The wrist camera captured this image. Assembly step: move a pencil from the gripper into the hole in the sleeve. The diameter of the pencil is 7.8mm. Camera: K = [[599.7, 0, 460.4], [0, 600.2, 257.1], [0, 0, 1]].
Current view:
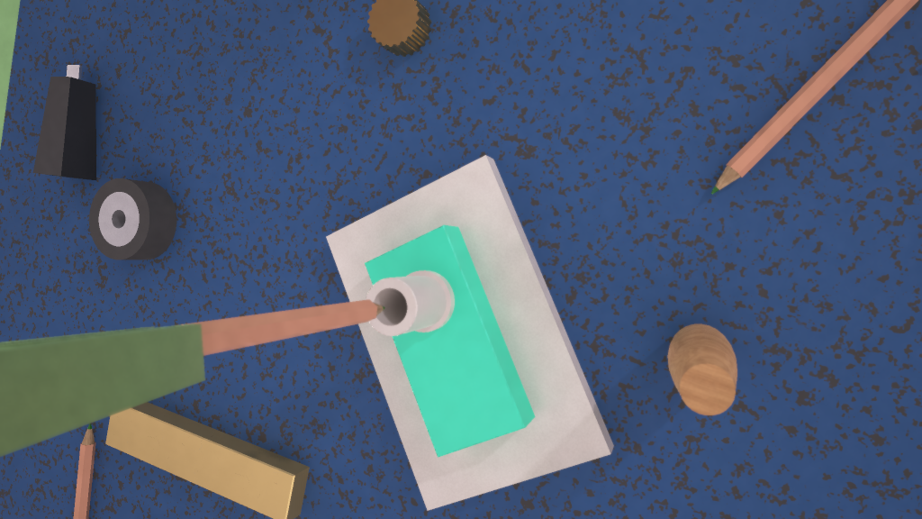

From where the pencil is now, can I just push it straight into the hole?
Yes. It's lined up and straight, so slide it straight in.
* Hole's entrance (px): (390, 306)
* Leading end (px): (383, 308)
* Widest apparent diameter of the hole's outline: 38 px
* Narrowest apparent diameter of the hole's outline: 34 px
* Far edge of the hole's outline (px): (373, 309)
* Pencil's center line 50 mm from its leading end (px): (301, 322)
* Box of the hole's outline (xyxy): [373, 288, 407, 325]
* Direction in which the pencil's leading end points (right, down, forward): [0.34, 0.00, 0.94]
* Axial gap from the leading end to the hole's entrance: 0.0049 m
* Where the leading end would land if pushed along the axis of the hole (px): (390, 306)
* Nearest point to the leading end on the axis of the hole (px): (383, 308)
